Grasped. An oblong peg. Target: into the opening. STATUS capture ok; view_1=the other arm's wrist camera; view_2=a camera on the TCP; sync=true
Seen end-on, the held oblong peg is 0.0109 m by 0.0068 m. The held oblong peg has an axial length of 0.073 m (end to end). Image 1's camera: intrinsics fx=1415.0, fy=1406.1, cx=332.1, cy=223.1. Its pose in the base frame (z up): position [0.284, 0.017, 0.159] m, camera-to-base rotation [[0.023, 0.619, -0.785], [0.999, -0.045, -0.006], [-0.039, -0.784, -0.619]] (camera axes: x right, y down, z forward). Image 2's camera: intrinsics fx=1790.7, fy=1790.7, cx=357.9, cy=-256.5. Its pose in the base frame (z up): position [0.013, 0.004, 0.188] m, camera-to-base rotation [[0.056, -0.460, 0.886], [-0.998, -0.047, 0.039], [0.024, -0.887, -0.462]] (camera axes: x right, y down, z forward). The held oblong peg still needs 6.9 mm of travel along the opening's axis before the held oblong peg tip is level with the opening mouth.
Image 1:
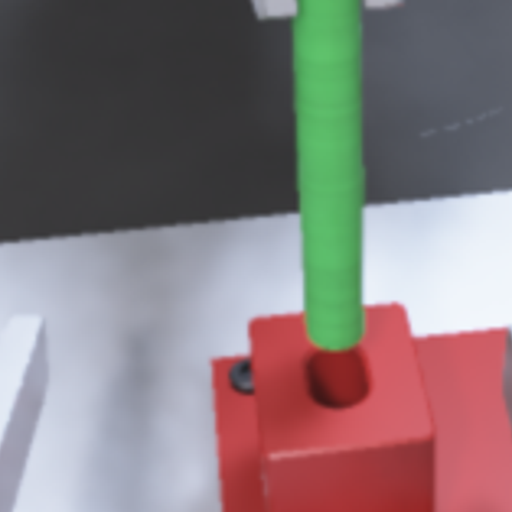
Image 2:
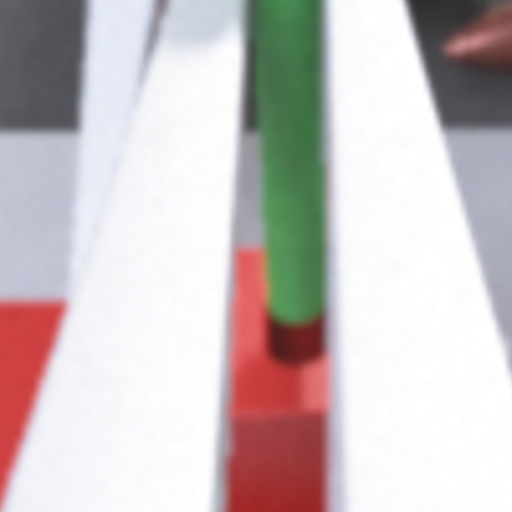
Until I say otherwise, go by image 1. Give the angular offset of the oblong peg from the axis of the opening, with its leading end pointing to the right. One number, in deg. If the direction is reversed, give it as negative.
-1
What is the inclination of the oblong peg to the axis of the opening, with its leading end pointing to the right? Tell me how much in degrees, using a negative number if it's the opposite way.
-1
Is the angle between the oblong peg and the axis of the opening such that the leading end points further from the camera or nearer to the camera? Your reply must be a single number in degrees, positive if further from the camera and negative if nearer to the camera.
-5
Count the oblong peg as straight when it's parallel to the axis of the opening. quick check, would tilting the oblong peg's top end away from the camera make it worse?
yes
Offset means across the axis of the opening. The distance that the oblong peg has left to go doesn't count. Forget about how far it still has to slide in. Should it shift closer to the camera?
Yes
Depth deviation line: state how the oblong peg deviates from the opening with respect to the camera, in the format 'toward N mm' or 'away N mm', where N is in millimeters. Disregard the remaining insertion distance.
away 1.1 mm
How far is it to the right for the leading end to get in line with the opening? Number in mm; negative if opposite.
0.1
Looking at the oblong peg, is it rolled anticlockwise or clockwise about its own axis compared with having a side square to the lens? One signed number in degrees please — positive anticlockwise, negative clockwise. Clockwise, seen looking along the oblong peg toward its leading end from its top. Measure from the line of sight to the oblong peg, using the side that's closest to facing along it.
5
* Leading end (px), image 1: (334, 325)
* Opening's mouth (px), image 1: (337, 373)
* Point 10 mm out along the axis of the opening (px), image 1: (334, 312)
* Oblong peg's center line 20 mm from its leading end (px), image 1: (330, 183)
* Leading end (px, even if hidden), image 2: (297, 286)
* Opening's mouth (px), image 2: (297, 325)
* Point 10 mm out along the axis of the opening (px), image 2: (297, 257)
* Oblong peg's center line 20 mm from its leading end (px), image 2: (293, 153)
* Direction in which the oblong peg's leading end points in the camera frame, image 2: [0.00, 0.84, 0.54]
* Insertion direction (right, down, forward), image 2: [-0.02, 0.89, 0.46]
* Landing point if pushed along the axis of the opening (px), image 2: (296, 332)
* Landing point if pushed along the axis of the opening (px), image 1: (336, 366)
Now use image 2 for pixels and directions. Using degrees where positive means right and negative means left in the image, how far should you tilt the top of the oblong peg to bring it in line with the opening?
2°
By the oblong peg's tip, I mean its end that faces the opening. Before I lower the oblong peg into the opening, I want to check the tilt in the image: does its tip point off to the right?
Yes
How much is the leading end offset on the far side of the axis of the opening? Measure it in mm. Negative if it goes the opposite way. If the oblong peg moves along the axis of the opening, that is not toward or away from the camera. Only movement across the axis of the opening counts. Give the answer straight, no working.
-1.1
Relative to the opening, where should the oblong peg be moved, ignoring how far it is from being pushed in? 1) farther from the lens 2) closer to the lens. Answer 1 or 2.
1
